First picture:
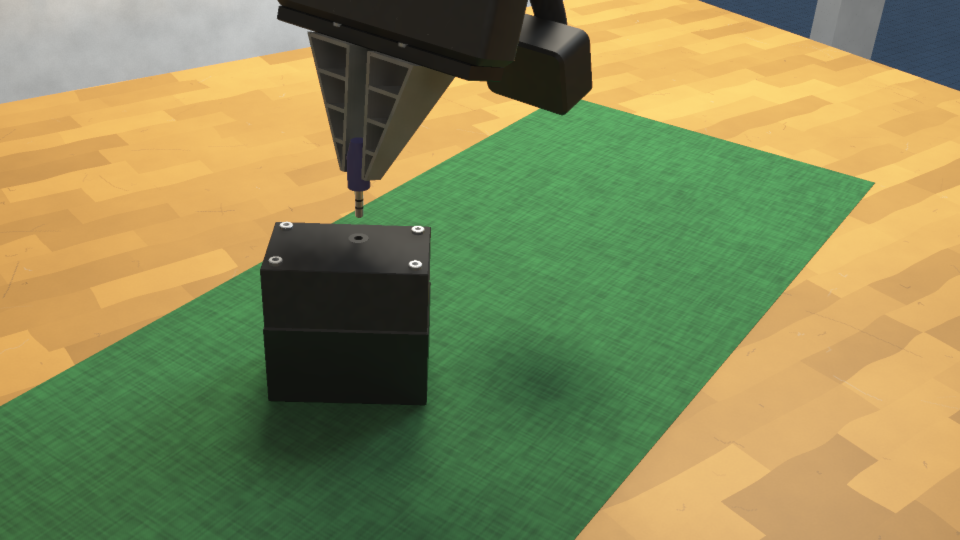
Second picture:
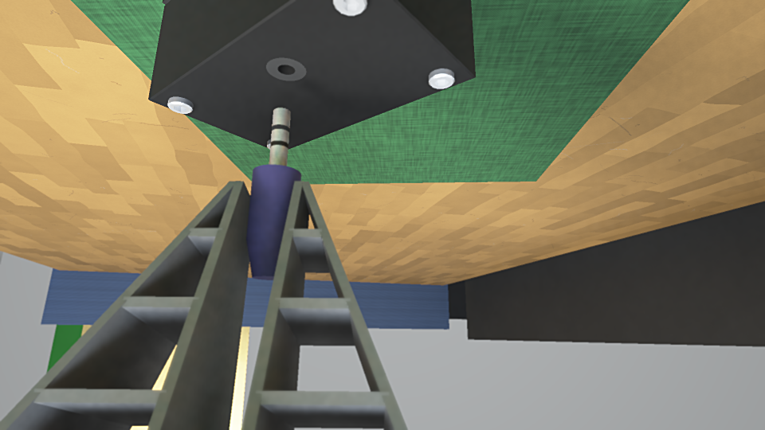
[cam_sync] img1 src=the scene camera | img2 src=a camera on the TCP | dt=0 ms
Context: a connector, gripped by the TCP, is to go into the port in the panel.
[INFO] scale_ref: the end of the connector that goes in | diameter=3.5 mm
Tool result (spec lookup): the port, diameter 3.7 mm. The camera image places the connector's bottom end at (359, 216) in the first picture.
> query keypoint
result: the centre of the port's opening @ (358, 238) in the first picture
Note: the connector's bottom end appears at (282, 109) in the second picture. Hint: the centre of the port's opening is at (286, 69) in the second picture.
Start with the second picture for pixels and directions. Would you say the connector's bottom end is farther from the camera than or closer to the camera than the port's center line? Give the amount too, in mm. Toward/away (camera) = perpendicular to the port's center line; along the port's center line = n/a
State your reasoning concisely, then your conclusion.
The second picture: tip at (282, 109), port at (286, 69)
The first picture: tip at (359, 216), port at (358, 238)
Let g be the gap along the axis, d the offset away from the second picture's camera, and s the offset to the right in the second picture
s ≈ -0.2 mm
In the second picture it looks 8.0 mm out along the axis: 0.84 g + 0.55 d = 8.0
In the first picture it looks 0.5 mm across the axis (right is positive): -0.85 d + 0.53 s = 0.5
Solving: g = 10.0 mm, d = -0.7 mm
So: 0.7 mm closer
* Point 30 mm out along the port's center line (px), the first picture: (357, 174)
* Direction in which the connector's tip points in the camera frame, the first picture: [-0.05, 0.86, 0.51]
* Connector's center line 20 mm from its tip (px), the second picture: (275, 202)
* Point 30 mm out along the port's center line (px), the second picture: (276, 203)
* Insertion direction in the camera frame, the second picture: [0.01, -0.96, 0.28]
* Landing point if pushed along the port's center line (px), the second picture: (285, 67)
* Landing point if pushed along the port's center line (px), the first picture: (359, 237)
